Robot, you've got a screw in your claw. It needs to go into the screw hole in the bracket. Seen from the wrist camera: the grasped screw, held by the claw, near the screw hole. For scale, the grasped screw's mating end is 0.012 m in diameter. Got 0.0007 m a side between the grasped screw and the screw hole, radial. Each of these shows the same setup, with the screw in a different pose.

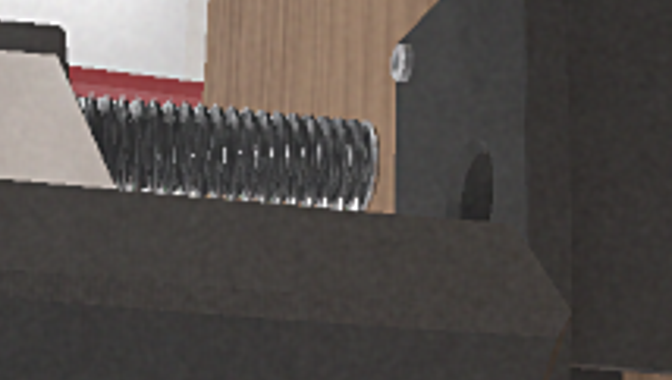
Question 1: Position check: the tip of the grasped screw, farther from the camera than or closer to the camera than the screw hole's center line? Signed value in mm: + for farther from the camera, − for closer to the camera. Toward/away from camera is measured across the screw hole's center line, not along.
-9.9
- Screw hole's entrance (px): (468, 199)

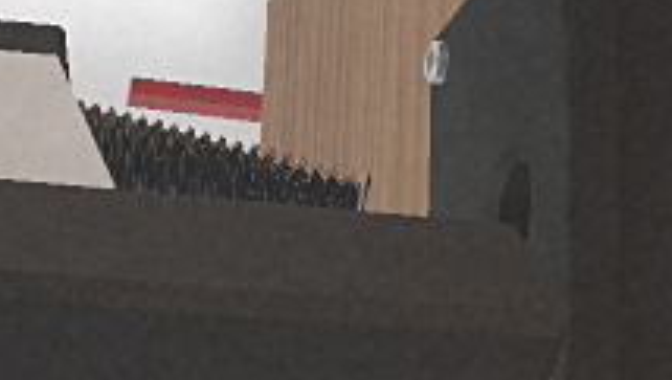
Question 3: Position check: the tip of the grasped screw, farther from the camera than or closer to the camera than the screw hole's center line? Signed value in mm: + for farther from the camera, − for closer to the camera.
0.5
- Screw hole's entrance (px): (504, 217)

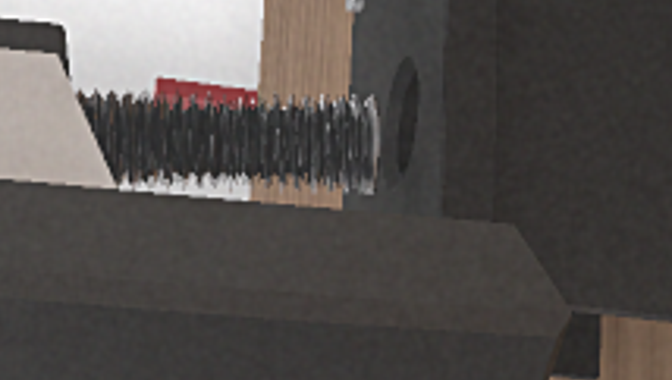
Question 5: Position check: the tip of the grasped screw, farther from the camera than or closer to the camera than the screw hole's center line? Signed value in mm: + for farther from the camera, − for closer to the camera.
-5.8
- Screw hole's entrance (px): (399, 123)

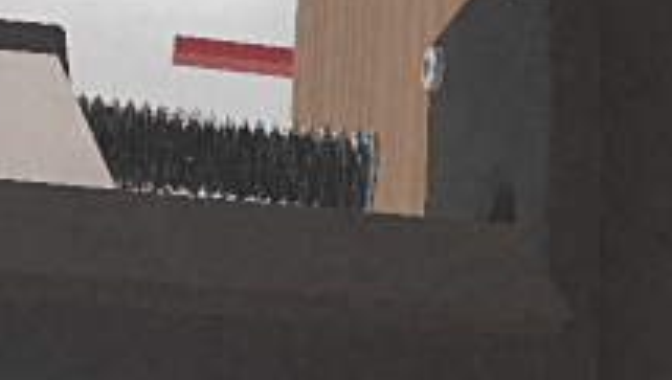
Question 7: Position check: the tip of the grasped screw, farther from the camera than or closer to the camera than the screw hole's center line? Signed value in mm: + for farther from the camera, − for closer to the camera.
4.0
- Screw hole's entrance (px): (491, 235)

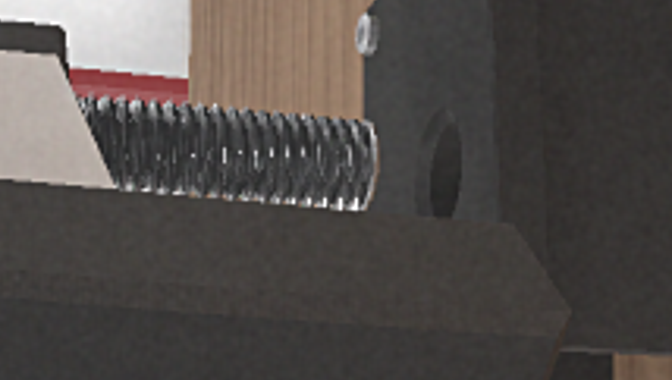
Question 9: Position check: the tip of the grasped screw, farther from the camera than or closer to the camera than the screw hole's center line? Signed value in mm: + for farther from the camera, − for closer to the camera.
0.0
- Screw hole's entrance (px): (437, 174)

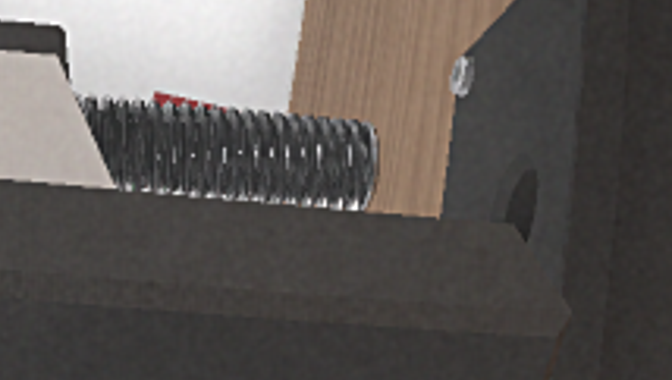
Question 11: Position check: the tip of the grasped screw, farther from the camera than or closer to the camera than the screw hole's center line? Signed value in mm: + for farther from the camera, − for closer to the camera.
-0.7
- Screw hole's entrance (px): (511, 216)

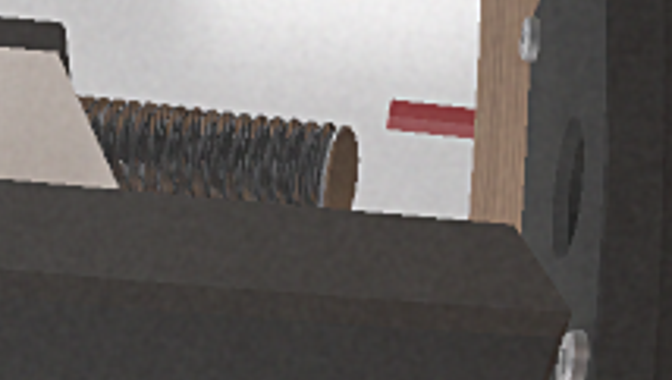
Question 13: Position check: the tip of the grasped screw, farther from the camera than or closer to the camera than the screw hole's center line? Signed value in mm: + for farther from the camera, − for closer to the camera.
-8.0
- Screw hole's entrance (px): (567, 188)

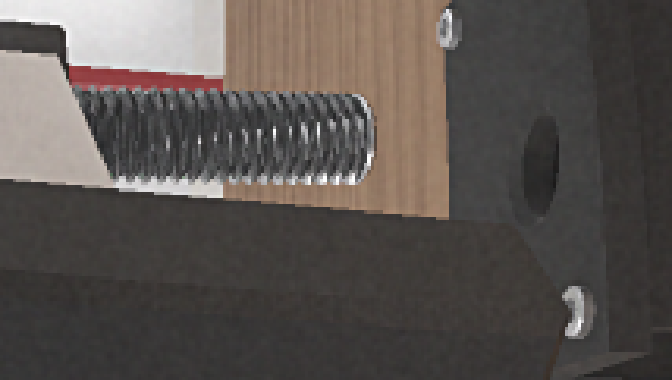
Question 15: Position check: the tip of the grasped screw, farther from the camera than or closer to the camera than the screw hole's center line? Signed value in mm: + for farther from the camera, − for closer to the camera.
2.8
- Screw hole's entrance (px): (532, 163)
